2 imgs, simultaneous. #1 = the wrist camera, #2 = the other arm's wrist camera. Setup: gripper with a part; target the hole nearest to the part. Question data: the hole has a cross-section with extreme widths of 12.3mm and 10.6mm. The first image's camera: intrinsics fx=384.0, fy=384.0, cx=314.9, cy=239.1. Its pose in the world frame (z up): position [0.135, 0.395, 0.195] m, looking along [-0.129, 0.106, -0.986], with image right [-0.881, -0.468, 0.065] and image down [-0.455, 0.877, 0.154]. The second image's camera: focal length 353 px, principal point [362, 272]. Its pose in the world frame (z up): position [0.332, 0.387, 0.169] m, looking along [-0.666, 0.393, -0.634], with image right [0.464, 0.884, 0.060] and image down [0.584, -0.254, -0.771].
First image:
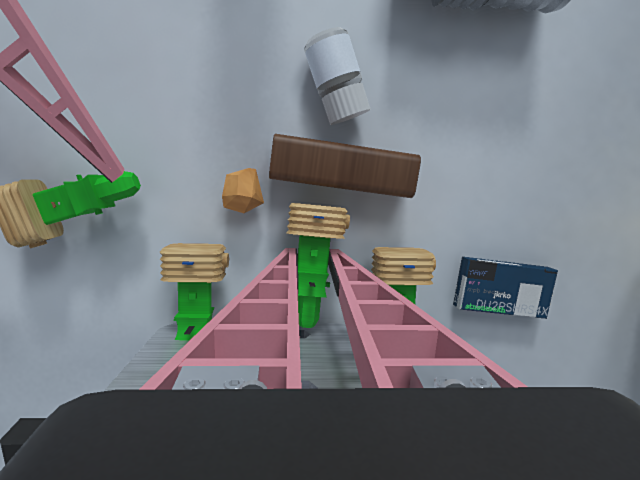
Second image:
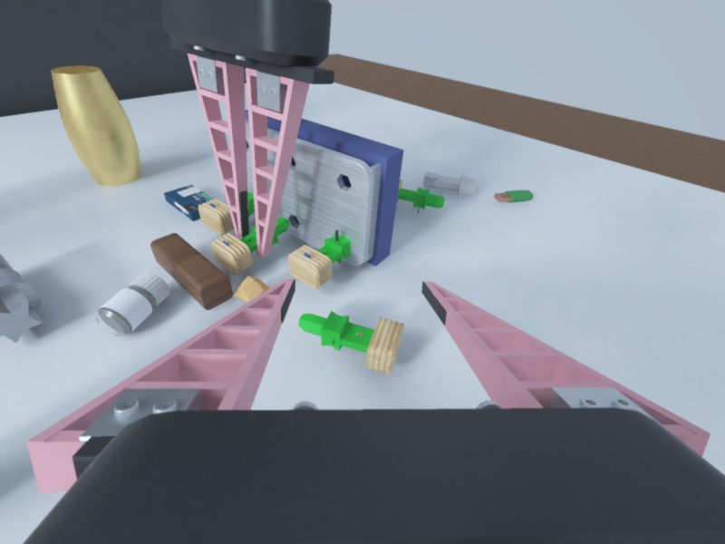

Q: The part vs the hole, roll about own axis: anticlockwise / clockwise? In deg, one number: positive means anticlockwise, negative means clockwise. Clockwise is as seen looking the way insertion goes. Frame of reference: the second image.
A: 0
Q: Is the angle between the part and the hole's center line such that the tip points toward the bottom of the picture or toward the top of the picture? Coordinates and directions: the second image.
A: up
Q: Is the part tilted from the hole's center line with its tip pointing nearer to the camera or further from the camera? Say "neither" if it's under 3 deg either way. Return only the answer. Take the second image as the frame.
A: nearer
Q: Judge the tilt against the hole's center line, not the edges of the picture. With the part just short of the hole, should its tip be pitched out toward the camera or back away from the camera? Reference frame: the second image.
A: Back away from the camera
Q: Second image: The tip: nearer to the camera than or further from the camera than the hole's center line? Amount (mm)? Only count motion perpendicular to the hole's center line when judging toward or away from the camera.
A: 3.1 mm further
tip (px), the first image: [306, 325]
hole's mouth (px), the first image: [298, 334]
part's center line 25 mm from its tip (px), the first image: [311, 274]
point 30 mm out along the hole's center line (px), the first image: [299, 273]
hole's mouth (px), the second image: [294, 221]
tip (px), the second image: [286, 222]
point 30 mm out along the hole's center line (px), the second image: [264, 237]
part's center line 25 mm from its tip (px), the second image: [261, 237]
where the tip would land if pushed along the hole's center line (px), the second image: [290, 219]
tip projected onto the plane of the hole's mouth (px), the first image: [306, 333]
